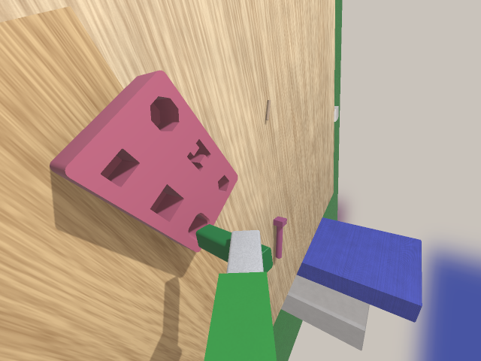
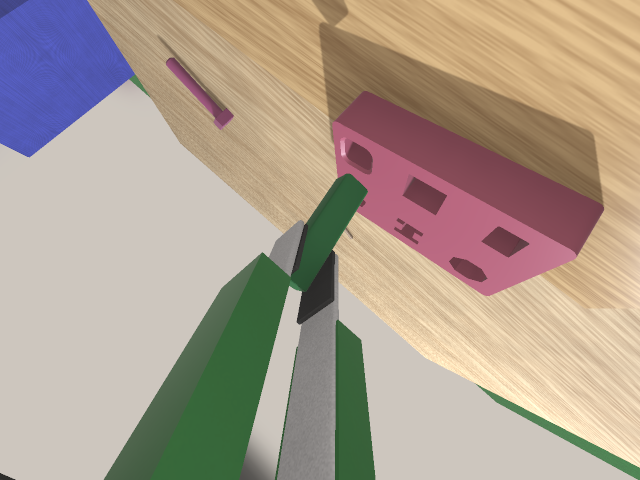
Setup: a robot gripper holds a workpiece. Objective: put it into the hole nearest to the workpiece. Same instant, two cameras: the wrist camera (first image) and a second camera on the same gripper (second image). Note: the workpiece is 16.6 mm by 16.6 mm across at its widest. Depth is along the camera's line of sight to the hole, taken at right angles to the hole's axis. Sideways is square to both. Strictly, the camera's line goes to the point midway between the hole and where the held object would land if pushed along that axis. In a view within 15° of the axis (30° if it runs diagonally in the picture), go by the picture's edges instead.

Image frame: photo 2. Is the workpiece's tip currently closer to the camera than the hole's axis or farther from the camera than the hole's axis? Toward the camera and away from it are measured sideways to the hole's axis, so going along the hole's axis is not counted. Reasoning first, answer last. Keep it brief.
Photo 2: tip at (351,185), hole at (356,156)
Photo 1: tip at (204,235), hole at (199,227)
Let g be the gap along the axis, d the offset away from photo 2's camera, and s the offset to the right in photo 2
s ≈ 9.5 mm
In photo 2 it looks 13.1 mm out along the axis: 0.87 g + 0.49 d - 0.01 s = 13.1
In photo 1 it looks 5.0 mm across the axis (down is positive): -0.83 d - 0.56 s = 5.0
Solving: g = 22.2 mm, d = -12.4 mm
Answer: closer
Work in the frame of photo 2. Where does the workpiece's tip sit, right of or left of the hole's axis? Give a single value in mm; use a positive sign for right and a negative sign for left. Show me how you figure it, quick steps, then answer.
Tip at (351,185), hole at (356,156)
Gap along the axis ≈ 22.3 mm
Pushed straight in, it lands at (374,159)
Its miss has a component of 15.6 px right
Scale that way ≈ 1.64 px/mm
Offset = 15.6 / 1.64 = 9.5 mm
Answer: +9.5
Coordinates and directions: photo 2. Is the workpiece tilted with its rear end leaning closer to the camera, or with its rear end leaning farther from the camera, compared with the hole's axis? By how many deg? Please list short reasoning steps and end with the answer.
If it were straight, the workpiece would be seen about 65° from end-on
It's seen about 59° from end-on
Its rear end leans 65 - 59 = 6° closer to the camera, so its tip points farther from the camera
Answer: 6° closer
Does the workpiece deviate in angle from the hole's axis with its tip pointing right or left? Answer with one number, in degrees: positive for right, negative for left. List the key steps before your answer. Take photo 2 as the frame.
Tip at (351,185)
50 mm back along its center line: (305,256)
If it were straight, that would be at (294,250)
The difference has a component of 11.4 px right
At about 1.89 px/mm, that's 11.4 / 1.89 = 6.0 mm
Its rear end leans asin(6.0 / 50) = 7° that way, so its tip points left
Answer: -7
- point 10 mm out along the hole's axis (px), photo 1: (207,230)
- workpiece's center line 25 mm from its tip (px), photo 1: (223,244)
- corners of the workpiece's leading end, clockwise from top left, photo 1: (195,231), (210,223), (213,239), (199,247)
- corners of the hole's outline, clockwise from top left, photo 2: (342,137), (370,153), (369,174), (343,159)
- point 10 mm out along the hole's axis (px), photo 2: (346,167)
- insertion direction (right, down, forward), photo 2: [0.64, -0.74, 0.22]
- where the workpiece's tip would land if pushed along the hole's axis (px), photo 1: (187,228)
